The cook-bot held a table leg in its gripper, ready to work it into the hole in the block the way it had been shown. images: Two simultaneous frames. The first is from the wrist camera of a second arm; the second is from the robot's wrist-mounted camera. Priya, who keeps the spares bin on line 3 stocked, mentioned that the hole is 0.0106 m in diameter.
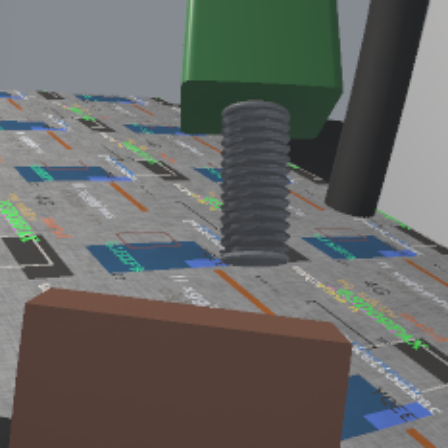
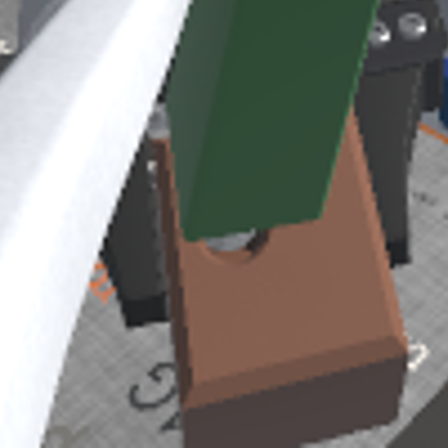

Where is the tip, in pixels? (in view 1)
[254, 262]

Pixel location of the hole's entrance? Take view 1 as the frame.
[238, 317]

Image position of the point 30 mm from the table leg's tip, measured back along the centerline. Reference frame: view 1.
[256, 63]

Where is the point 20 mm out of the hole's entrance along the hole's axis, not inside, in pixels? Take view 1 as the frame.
[256, 173]

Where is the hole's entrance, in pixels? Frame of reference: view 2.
[233, 223]

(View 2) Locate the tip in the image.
[226, 219]

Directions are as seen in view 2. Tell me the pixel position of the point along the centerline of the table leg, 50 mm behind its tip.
[266, 57]

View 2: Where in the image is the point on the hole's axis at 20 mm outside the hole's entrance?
[233, 165]

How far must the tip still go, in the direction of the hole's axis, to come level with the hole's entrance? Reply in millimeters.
8.0 mm

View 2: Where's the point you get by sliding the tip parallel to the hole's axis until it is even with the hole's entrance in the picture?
[226, 241]

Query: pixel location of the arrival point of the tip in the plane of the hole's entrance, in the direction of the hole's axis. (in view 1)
[247, 319]

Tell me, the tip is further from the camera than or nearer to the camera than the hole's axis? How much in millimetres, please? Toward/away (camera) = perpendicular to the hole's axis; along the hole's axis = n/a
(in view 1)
Further, 2.6 mm

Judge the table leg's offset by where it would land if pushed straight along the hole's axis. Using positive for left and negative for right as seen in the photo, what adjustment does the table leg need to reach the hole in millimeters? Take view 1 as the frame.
+1.3 mm

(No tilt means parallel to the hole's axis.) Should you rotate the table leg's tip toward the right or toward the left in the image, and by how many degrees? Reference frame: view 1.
Toward the left, 6°

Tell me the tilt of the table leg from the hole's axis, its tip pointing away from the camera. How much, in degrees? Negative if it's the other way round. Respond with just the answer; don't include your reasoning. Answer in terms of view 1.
-1

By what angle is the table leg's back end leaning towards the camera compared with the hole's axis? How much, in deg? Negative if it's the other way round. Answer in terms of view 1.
-1
